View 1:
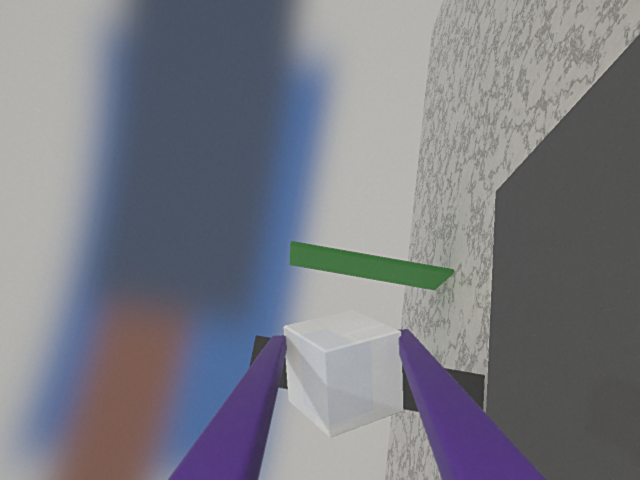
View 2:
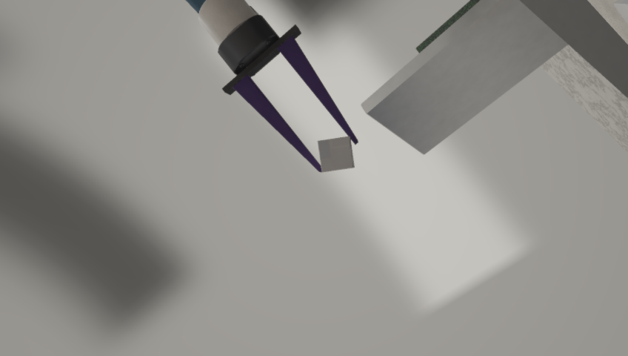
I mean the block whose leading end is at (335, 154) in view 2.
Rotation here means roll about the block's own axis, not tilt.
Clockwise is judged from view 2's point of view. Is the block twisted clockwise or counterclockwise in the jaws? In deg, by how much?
30.8° clockwise
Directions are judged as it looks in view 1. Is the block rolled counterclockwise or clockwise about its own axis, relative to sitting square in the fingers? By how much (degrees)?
30.8° counterclockwise
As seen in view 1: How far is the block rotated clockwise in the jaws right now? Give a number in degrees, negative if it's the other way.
-30.8
